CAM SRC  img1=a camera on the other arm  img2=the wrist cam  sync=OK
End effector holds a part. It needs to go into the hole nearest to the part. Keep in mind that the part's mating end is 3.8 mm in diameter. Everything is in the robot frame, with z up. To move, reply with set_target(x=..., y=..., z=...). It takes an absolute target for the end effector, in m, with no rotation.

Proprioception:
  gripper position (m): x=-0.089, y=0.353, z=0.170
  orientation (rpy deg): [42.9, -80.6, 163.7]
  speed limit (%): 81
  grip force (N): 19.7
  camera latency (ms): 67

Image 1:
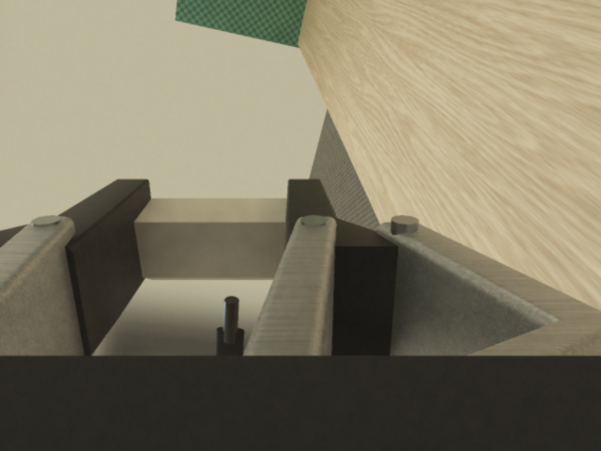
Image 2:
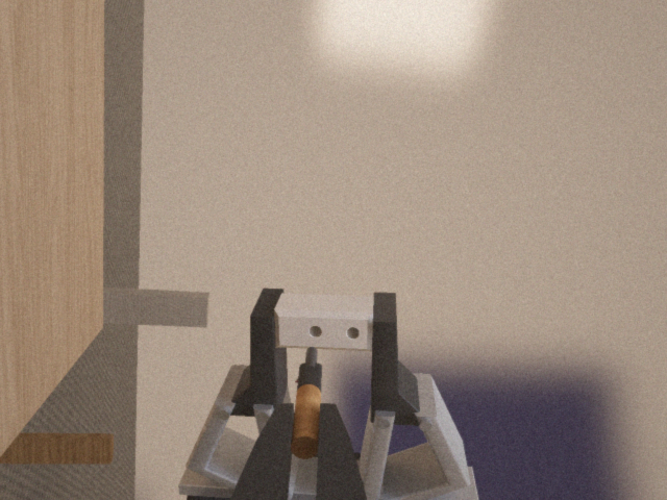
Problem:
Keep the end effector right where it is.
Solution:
set_target(x=-0.089, y=0.353, z=0.170)
